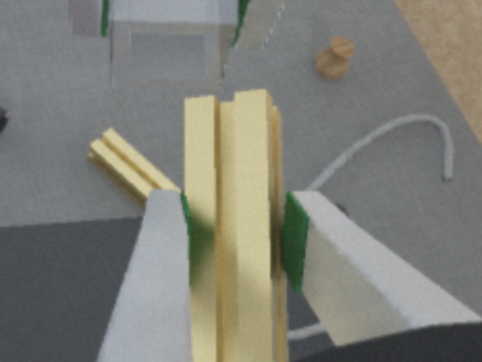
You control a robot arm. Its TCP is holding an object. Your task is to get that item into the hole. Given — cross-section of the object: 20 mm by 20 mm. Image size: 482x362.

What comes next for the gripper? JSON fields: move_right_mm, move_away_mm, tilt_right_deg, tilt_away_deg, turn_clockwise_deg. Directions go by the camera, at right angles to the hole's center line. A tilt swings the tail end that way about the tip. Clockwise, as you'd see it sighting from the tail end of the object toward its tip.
{"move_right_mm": -16.1, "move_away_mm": -6.5, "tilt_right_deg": 1, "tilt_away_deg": -9, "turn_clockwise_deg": 24}
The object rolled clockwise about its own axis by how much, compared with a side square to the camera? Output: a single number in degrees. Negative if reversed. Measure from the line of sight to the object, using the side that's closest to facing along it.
-14
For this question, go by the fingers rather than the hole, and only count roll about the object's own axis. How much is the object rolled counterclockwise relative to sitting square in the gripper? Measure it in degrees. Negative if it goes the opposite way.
24
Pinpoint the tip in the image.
x=234, y=107
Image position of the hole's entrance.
x=169, y=58
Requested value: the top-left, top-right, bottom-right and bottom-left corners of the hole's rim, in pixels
x=129, y=32, x=215, y=35, x=205, y=80, x=128, y=78
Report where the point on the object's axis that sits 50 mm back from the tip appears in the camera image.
x=237, y=306
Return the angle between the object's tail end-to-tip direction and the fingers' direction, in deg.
60°
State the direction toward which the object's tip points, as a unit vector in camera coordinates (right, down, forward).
[0.00, -0.98, 0.18]
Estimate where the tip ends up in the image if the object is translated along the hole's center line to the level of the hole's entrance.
x=233, y=70
